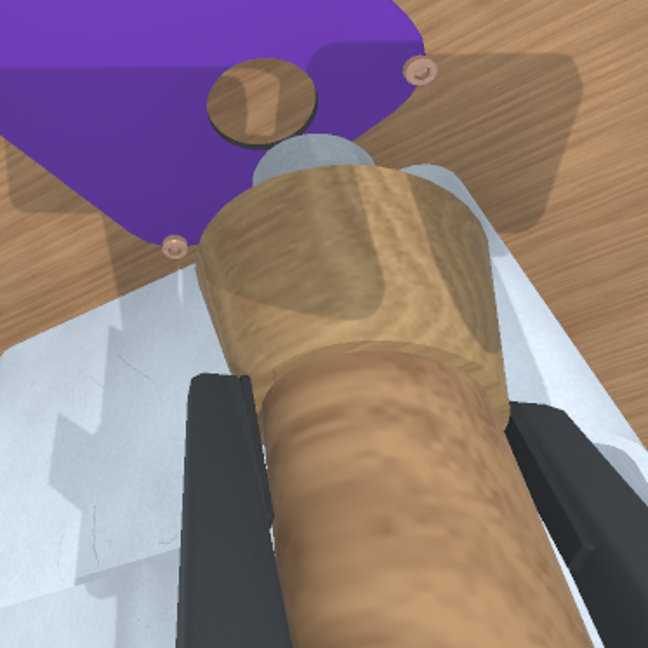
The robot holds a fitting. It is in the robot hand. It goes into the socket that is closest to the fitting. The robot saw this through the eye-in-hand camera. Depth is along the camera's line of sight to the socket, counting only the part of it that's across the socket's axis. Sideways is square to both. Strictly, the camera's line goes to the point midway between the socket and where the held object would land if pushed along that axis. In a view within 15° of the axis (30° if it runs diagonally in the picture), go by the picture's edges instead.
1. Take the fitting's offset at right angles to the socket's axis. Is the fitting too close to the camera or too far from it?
Too close

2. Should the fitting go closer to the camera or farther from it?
Farther

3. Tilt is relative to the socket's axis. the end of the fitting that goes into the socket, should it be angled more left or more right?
left

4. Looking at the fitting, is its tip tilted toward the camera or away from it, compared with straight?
toward

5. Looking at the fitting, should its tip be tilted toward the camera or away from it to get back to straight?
away
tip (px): [313, 178]
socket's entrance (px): [262, 105]
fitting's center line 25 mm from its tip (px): [346, 309]
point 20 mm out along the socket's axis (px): [279, 165]

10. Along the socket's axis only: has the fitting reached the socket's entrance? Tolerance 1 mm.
no
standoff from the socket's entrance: 26.9 mm
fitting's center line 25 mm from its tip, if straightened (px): [357, 301]
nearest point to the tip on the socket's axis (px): [286, 190]
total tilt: 5°
